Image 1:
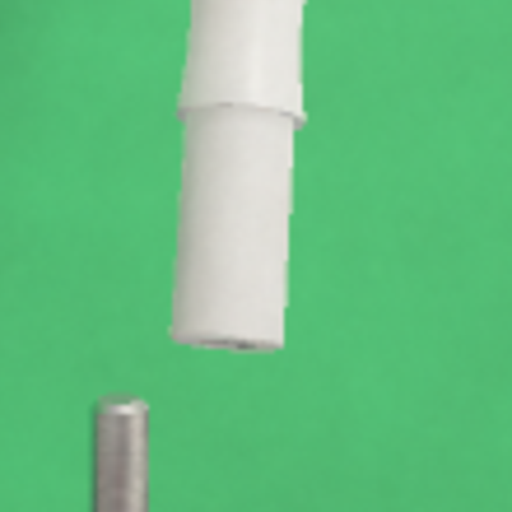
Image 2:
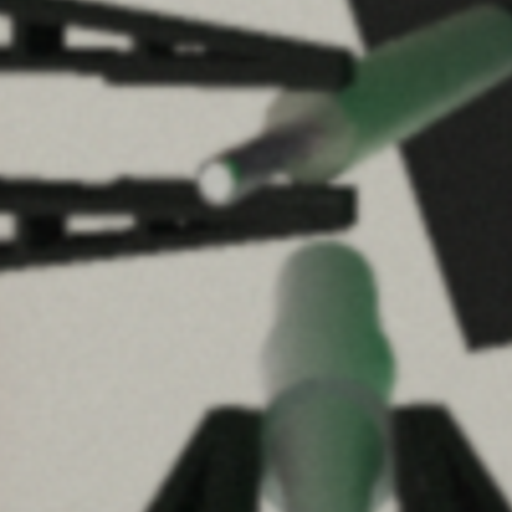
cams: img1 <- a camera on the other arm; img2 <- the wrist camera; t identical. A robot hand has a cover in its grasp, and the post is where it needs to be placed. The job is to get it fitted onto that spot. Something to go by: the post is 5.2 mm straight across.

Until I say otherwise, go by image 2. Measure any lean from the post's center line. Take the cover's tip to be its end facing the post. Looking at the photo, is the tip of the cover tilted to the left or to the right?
To the left.

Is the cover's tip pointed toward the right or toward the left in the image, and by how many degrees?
Toward the left, 19°

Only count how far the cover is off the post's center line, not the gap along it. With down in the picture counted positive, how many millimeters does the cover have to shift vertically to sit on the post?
-10 mm

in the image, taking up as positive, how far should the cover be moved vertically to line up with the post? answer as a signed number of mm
+10 mm

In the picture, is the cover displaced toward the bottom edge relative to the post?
Yes

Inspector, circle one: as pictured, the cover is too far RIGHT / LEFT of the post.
Right

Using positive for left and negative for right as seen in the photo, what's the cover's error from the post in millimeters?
-13 mm

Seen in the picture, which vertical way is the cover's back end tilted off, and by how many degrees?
Down, 4°
